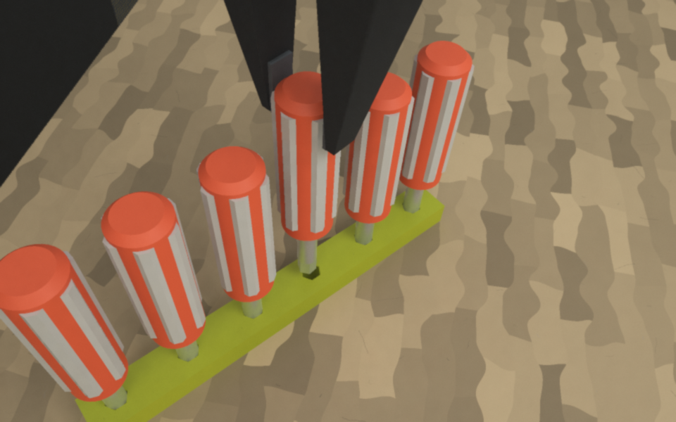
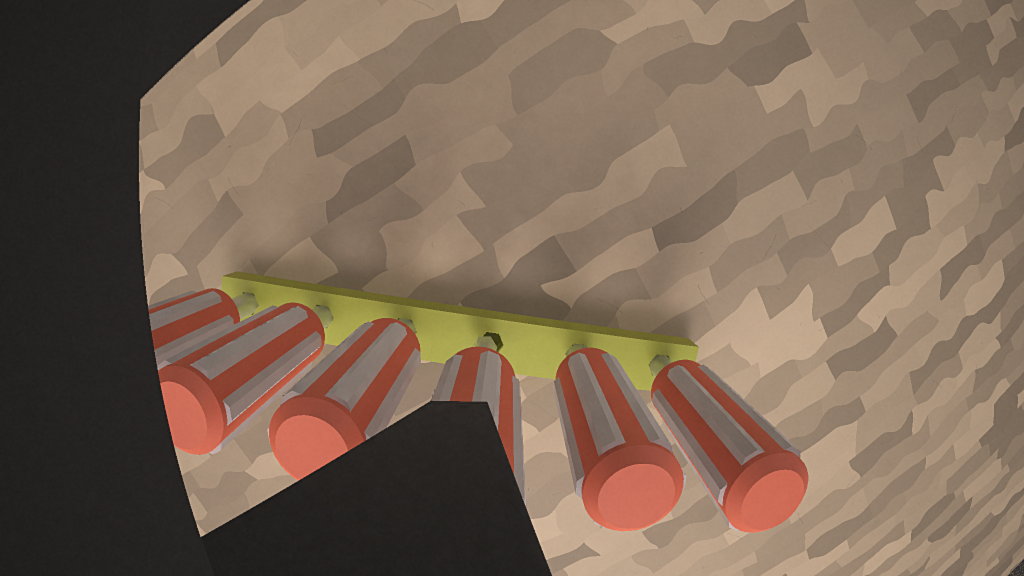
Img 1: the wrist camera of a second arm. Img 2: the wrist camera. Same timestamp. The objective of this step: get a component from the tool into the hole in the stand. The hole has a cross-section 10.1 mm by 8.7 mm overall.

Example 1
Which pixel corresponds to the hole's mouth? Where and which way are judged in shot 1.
(310, 271)
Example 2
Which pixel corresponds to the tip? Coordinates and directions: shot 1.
(306, 266)
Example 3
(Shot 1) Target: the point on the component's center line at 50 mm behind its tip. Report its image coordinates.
(307, 205)
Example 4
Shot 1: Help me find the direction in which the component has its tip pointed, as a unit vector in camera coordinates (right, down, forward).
[-0.04, 0.62, 0.79]
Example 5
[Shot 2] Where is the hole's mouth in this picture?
(491, 343)
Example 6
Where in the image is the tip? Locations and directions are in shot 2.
(484, 346)
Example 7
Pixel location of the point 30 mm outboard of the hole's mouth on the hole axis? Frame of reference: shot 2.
(487, 367)
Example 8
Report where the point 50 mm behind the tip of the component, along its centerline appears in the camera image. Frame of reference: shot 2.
(476, 394)
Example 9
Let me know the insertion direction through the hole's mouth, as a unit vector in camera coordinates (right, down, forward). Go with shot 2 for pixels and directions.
[0.00, -0.18, 0.98]
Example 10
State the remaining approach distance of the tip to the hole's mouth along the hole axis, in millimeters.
6.1 mm
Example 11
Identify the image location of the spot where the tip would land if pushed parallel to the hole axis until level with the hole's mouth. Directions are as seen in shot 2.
(485, 341)
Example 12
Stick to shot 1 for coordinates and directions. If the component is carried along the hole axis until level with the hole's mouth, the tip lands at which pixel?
(306, 273)
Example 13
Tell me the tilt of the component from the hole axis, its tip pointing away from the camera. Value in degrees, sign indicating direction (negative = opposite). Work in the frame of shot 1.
0.0
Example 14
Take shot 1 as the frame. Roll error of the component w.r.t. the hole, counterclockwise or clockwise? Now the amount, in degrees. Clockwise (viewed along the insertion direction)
Counterclockwise, 8.5 deg
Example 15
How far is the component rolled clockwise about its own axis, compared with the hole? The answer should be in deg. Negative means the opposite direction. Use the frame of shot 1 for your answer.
-8.5
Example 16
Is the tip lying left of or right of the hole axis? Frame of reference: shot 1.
Left
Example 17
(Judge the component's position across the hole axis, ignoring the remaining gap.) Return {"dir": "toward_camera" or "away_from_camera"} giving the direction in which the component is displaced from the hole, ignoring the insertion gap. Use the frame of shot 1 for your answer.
{"dir": "toward_camera"}
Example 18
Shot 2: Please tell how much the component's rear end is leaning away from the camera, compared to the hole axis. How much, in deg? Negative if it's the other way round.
0.0
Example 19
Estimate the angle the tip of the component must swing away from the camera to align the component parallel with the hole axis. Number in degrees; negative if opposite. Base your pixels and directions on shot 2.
0.0
